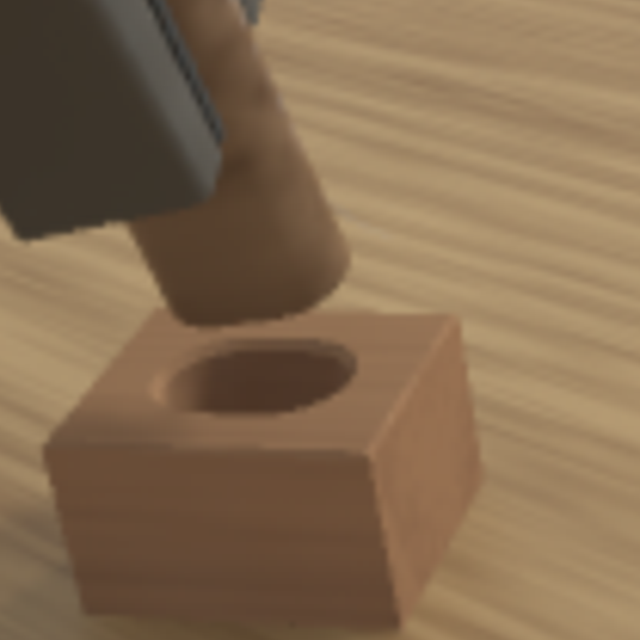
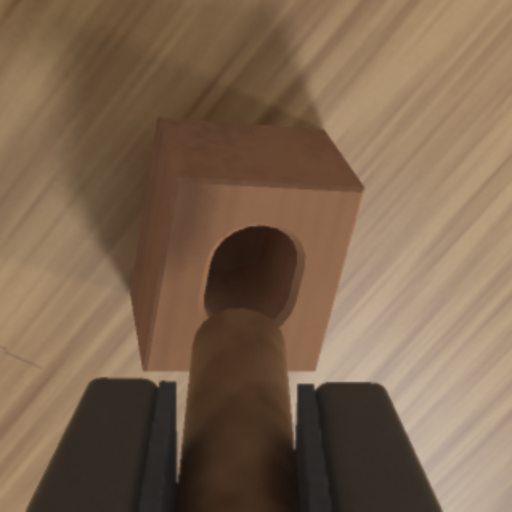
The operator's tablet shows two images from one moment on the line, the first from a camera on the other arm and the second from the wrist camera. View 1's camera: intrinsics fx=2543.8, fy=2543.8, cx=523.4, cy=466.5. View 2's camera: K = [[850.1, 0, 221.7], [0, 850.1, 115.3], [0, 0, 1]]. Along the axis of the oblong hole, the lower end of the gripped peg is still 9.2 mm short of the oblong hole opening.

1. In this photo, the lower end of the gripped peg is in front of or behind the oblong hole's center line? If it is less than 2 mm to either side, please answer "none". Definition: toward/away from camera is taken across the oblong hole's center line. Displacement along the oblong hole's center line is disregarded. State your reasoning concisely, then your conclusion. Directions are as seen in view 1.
View 1: tip at (262, 284), oblong hole at (253, 375)
View 2: tip at (236, 366), oblong hole at (251, 284)
Let g be the gap along the axis, d the offset away from view 1's camera, and s the offset to the right in view 1
s ≈ 1.9 mm
In view 1 it looks 6.2 mm out along the axis: 0.89 g + 0.46 d = 6.2
In view 2 it looks -4.4 mm across the axis (right is positive): 1.0 d - 0.03 s = -4.4
Solving: g = 9.2 mm, d = -4.3 mm
Final answer: in front
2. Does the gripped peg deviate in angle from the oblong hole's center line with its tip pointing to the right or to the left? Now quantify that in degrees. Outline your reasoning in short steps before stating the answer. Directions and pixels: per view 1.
Tip at (262, 284)
10 mm back along its center line: (208, 174)
If it were straight, that would be at (236, 154)
The difference has a component of 30.7 px to the left
At about 14.72 px/mm, that's 30.7 / 14.72 = 2.1 mm
Its rear end leans asin(2.1 / 10) = 12° that way, so its tip points to the right
Final answer: right, 12°
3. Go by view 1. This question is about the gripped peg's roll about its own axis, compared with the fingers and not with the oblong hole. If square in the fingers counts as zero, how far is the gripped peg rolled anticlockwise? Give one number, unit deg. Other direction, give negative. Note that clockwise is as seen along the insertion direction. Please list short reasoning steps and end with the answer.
Across its tip, its midline runs from (181, 295) to (344, 273)
Square in the fingers, that would run from (180, 300) to (345, 267)
So it's rolled about 5° clockwise
Final answer: -5
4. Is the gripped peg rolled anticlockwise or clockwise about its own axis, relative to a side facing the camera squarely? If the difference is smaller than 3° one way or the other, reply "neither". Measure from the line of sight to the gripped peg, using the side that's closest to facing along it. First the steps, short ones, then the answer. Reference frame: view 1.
Across its tip, its midline runs from (181, 295) to (344, 273)
Square to the camera, that would run from (181, 322) to (342, 246)
So it's rolled about 29° clockwise
Final answer: clockwise
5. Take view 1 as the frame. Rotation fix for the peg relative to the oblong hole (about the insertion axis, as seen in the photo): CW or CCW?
CW
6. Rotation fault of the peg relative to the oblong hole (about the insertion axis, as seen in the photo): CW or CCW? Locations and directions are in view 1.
CCW
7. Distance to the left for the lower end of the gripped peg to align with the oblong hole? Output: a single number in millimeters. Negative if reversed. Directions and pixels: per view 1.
1.9
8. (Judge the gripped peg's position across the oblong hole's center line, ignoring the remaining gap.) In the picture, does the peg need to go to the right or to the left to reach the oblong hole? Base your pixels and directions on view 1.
It needs to go to the left.
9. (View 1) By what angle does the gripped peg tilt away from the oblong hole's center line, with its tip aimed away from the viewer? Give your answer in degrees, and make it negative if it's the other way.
10
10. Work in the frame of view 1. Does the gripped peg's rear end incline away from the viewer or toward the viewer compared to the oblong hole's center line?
toward
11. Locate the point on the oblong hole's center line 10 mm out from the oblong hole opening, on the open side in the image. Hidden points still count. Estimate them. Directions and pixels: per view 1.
(228, 253)
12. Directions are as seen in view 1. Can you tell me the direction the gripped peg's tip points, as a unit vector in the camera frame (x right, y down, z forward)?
[0.30, 0.70, 0.65]
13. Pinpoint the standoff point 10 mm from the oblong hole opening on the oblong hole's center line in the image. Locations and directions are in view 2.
(274, 343)
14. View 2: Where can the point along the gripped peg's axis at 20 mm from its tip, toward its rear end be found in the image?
(235, 508)
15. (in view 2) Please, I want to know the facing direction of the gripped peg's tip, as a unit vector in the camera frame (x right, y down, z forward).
[0.02, -0.28, 0.96]
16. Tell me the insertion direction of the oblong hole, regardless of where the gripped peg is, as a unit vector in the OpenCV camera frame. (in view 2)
[-0.19, -0.42, 0.89]
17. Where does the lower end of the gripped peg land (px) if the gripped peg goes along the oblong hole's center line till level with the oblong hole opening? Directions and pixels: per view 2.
(219, 310)
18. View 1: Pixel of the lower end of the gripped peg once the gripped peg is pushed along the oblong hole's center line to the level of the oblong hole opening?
(284, 397)
